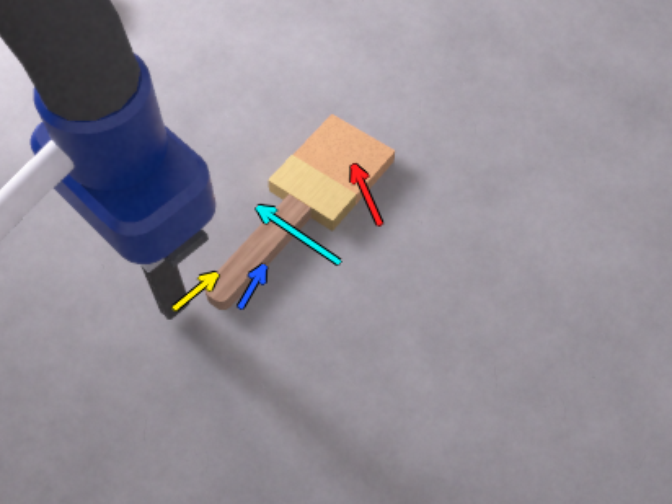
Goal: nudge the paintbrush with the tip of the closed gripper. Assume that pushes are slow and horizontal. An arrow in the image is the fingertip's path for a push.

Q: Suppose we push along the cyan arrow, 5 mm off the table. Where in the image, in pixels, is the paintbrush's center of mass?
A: (306, 198)

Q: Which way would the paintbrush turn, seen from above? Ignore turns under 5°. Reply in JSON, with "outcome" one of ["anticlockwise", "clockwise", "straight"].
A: {"outcome": "clockwise"}
